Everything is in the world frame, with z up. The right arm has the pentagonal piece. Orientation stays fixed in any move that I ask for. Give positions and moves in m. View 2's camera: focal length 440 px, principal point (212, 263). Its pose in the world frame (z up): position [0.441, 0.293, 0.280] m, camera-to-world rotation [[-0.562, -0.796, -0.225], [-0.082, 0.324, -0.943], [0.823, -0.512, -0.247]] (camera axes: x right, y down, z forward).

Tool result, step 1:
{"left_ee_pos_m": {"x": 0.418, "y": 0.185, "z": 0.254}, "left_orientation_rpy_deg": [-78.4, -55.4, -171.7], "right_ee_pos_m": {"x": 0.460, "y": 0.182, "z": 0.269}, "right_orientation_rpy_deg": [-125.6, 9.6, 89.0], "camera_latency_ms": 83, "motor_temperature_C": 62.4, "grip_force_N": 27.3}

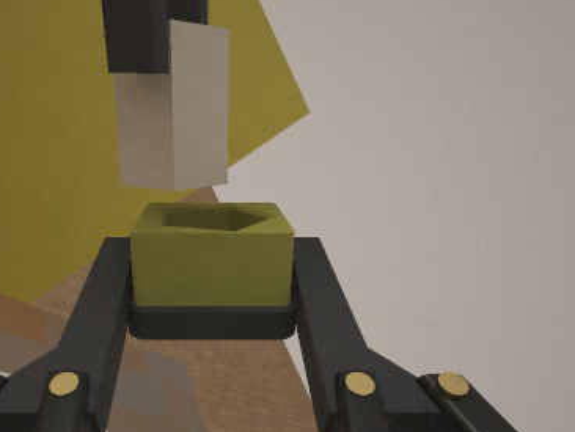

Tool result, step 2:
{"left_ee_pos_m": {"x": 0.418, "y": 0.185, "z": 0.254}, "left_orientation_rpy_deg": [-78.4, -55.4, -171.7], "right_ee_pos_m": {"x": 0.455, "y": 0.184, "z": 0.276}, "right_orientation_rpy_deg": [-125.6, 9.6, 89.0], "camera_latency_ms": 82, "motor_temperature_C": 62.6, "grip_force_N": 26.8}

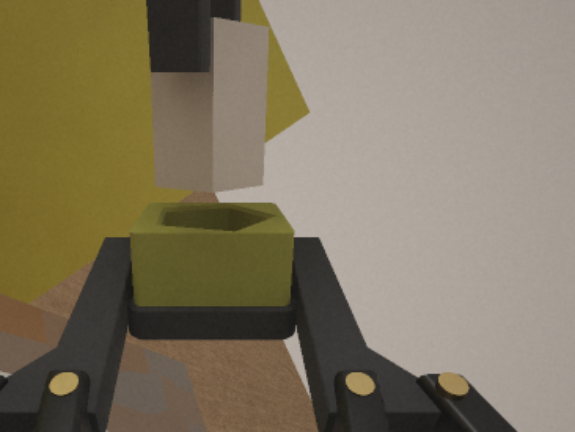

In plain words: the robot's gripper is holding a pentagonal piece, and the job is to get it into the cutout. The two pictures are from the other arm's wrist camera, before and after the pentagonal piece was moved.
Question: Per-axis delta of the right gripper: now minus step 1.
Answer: {"x": -0.005, "y": 0.002, "z": 0.007}
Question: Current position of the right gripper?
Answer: {"x": 0.455, "y": 0.184, "z": 0.276}
